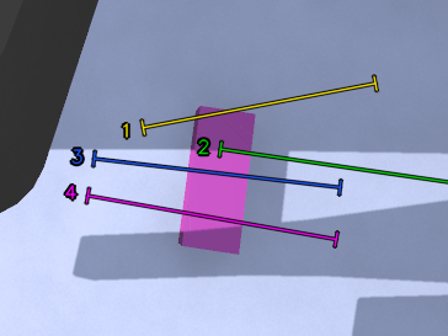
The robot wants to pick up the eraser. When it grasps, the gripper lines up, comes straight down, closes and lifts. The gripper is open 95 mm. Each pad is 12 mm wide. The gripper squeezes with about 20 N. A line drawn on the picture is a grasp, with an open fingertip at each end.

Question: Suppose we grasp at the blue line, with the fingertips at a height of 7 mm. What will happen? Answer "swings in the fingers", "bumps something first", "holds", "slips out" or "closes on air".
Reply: holds
